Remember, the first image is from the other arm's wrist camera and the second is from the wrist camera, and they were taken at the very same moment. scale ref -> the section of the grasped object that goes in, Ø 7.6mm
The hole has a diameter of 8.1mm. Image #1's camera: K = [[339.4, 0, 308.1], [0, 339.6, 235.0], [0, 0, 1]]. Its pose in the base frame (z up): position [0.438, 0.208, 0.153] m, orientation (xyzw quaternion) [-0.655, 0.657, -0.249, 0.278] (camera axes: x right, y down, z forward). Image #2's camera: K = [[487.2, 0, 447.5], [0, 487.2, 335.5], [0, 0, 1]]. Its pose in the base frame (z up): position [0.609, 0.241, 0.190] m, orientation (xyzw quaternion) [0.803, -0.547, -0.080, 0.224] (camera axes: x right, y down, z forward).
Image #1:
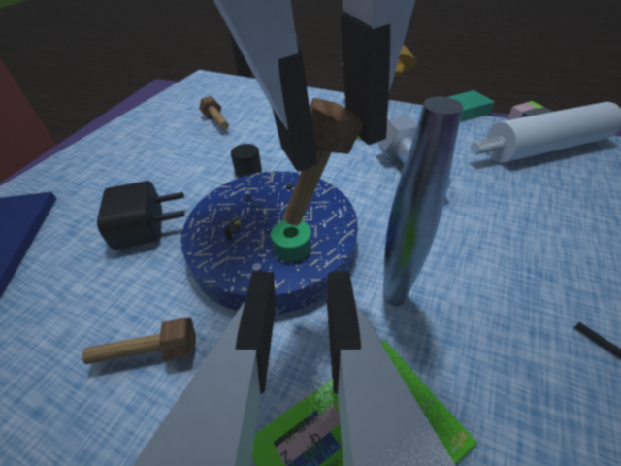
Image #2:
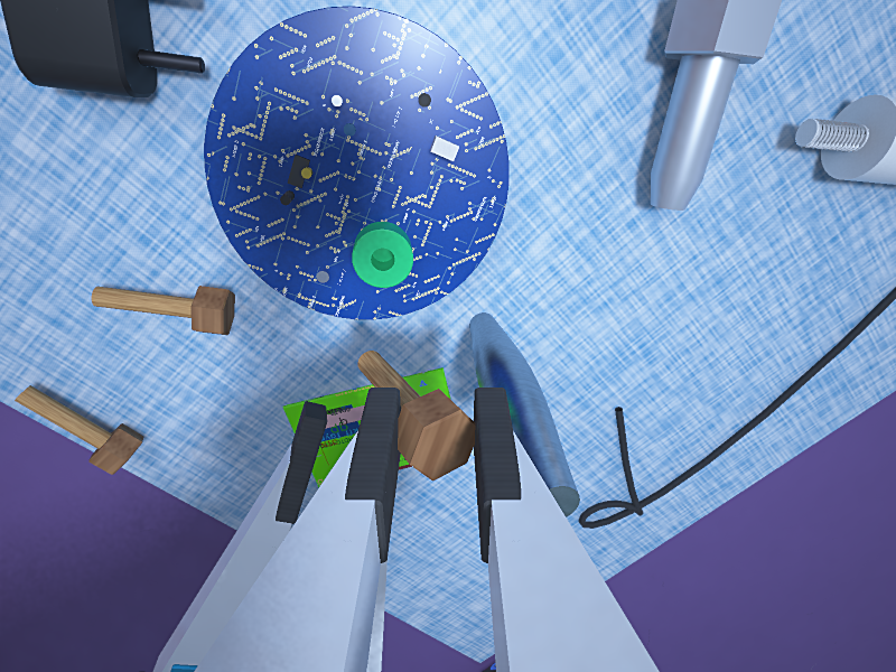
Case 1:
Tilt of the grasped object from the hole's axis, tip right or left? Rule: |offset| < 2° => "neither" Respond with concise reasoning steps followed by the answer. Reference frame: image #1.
Tip at (291, 219)
30 mm back along its center line: (319, 154)
If it were straight, that would be at (285, 155)
The difference has a component of 34.5 px right
At about 2.87 px/mm, that's 34.5 / 2.87 = 12.0 mm
Its back end leans asin(12.0 / 30) = 24° that way, so its tip points left
Answer: Left
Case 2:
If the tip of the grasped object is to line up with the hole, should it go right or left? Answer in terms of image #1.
Left
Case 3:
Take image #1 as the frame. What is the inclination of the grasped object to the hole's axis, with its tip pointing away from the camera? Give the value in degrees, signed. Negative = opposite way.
-7
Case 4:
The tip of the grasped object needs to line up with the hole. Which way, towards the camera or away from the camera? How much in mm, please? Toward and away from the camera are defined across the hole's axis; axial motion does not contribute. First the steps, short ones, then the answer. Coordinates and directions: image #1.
Image #1: tip at (291, 219), hole at (290, 232)
Image #2: tip at (369, 361), hole at (382, 259)
Let g be the gap along the axis, d the offset away from image #1's camera, and s the offset to the right in image #1
s ≈ 1.1 mm
In image #1 it looks 5.0 mm out along the axis: 0.7 g + 0.71 d = 5.0
In image #2 it looks 31.0 mm out along the axis: 0.3 g - 0.93 d + 0.2 s = 31.0
Solving: g = 30.7 mm, d = -23.2 mm
Answer: Away, 23.2 mm
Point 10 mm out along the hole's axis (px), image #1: (289, 218)
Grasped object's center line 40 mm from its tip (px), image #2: (434, 432)
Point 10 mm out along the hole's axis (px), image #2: (382, 269)
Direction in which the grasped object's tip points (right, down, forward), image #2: [-0.52, -0.39, 0.76]
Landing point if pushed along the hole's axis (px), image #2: (371, 320)
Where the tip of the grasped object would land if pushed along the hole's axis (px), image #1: (296, 266)
